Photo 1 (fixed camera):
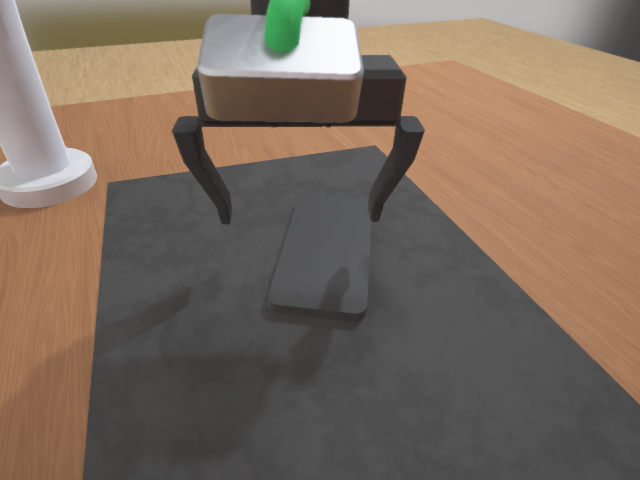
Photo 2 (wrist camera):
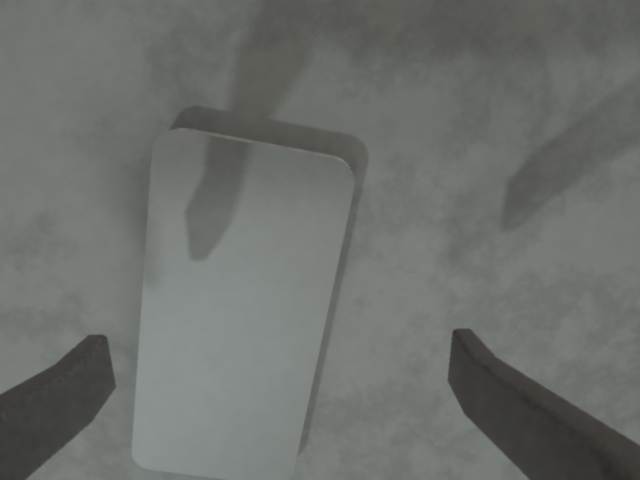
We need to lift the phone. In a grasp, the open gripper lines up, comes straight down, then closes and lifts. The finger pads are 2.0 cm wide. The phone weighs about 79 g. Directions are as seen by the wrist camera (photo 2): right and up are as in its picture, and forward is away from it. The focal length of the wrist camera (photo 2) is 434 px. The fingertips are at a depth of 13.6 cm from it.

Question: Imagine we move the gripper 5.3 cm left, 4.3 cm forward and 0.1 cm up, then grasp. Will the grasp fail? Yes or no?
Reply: Yes

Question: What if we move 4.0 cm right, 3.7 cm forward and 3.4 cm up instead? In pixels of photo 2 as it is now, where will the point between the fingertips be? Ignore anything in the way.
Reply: [389, 249]

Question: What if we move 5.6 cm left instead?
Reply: [103, 359]

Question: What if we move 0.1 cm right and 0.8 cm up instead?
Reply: [286, 333]

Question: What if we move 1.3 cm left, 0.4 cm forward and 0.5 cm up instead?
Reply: [242, 342]

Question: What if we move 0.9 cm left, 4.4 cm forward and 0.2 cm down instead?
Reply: [269, 335]

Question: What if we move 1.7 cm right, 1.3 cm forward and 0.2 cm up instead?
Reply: [335, 345]
